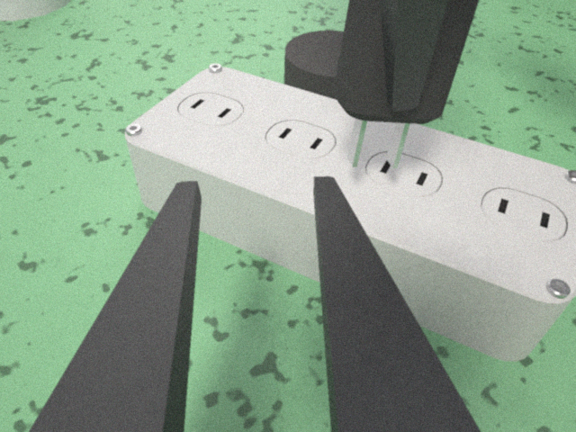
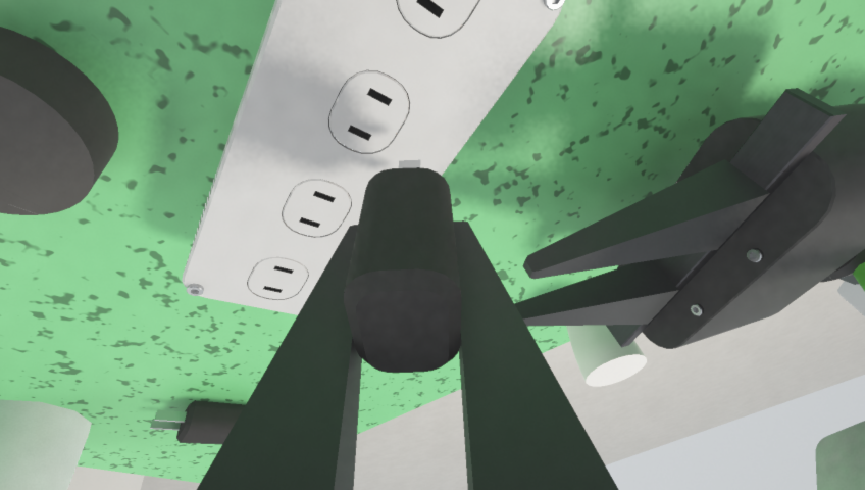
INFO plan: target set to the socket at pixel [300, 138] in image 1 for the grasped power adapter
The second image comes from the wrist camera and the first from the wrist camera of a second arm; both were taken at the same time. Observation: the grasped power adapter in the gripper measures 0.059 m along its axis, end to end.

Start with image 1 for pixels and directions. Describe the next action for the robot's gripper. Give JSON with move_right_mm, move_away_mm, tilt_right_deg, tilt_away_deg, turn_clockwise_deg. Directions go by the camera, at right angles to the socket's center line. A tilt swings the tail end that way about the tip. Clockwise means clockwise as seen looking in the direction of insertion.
{"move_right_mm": -24.4, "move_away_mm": 26.7, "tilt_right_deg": -4, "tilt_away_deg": -11, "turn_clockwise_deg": 35}

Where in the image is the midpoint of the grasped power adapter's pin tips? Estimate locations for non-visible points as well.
(371, 163)

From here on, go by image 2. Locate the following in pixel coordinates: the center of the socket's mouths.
(316, 210)

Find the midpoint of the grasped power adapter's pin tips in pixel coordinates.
(411, 181)

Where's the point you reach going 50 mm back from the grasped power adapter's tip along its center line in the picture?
(406, 301)

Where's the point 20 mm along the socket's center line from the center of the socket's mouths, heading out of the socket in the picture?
(316, 250)

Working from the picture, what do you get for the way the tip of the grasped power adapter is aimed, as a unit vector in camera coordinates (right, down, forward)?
[-0.03, -0.64, 0.76]

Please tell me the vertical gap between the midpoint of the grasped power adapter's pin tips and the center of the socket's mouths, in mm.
13.0 mm

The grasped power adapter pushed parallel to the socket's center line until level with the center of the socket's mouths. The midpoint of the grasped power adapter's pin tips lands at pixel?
(405, 157)

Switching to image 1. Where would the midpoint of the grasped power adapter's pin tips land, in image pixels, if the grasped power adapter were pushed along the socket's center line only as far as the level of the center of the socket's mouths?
(365, 194)
